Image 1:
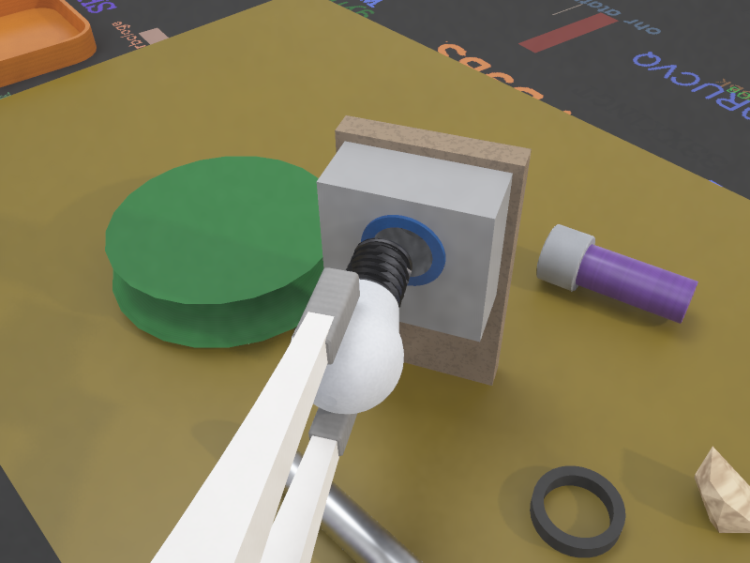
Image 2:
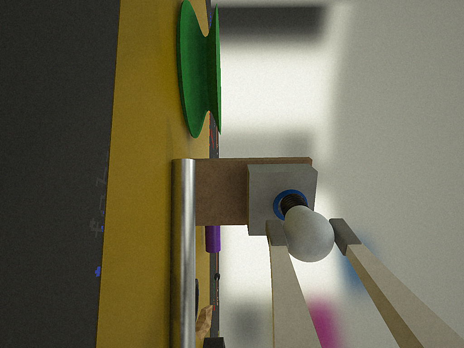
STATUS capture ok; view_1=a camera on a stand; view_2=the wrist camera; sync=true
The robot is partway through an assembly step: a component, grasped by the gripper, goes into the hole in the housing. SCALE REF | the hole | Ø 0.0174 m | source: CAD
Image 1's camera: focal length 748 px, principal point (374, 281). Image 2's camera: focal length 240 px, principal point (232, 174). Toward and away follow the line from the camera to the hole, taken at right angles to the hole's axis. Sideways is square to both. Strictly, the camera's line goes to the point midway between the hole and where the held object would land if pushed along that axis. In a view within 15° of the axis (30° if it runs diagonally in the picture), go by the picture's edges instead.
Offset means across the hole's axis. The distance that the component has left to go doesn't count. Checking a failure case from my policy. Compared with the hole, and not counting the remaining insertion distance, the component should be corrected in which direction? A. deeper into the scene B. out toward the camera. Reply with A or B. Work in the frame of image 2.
A
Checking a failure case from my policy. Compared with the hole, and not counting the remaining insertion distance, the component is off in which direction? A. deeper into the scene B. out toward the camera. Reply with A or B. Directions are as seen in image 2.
B
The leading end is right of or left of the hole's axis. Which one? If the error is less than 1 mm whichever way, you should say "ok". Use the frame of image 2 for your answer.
Right
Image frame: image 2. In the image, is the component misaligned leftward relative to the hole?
No
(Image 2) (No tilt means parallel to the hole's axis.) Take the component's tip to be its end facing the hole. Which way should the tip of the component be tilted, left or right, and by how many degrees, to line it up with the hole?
Left, 3 degrees
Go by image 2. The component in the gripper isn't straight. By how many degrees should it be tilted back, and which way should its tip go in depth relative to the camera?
4°, tip away from the camera
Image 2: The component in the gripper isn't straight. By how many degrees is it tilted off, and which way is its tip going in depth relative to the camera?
4°, tip toward the camera
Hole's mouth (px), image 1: (402, 252)
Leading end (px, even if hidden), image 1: (383, 259)
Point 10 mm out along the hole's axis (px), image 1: (390, 276)
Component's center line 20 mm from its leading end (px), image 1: (363, 312)
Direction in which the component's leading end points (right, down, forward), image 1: [0.26, -0.68, 0.68]
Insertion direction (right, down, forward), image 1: [0.34, -0.65, 0.68]
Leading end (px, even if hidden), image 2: (292, 203)
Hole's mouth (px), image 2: (290, 206)
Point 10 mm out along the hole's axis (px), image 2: (294, 212)
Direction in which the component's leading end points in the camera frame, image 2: [0.00, -0.38, 0.92]
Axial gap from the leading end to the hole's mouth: 4.3 mm
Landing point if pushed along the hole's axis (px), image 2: (290, 201)
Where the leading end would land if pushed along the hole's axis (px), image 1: (388, 249)
